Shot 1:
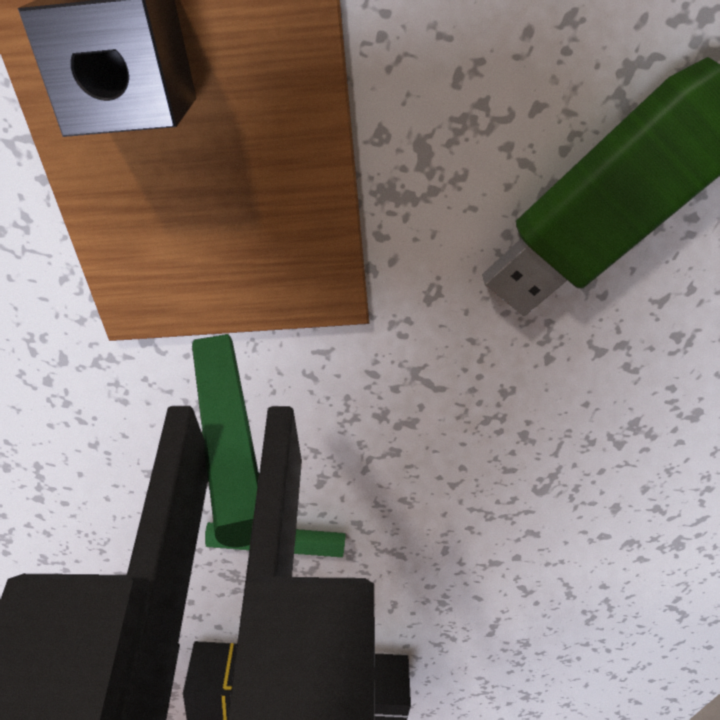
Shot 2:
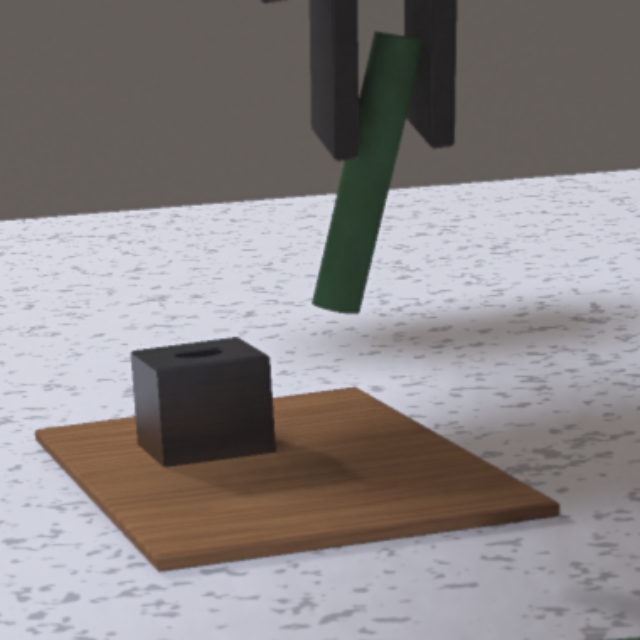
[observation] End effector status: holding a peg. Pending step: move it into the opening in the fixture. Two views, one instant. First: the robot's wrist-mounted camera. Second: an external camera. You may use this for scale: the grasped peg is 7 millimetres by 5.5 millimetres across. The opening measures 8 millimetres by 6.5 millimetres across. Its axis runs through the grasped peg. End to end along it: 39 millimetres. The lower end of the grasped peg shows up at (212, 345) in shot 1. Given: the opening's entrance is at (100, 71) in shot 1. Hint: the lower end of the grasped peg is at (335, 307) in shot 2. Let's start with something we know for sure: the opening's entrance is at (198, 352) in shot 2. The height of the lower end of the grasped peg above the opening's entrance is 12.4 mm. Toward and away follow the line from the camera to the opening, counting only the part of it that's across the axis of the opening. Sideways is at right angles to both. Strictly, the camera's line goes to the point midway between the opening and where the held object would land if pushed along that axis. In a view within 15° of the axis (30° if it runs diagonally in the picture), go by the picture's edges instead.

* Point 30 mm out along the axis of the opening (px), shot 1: (16, 138)
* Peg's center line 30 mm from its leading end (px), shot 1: (233, 477)
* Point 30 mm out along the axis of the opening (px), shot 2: (185, 167)
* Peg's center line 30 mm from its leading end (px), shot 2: (384, 100)
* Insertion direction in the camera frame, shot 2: [0.11, 0.95, 0.28]
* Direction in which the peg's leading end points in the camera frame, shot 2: [-0.16, 0.93, 0.33]
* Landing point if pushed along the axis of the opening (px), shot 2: (340, 391)
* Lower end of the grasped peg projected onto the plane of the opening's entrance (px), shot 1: (224, 306)

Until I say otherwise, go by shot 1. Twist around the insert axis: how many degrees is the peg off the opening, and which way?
4°, clockwise

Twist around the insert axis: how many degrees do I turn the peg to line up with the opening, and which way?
4°, counterclockwise

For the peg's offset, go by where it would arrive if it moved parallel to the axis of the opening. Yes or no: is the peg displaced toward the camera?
No

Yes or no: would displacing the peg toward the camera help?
Yes

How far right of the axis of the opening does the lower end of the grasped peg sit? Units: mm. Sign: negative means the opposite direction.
+35.3

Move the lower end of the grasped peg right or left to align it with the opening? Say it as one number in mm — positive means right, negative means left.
-35.3

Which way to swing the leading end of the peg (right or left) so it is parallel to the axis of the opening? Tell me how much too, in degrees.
Right, 15°

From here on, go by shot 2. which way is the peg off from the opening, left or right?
right

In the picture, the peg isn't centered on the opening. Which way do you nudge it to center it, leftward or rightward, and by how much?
Leftward, 21.1 mm
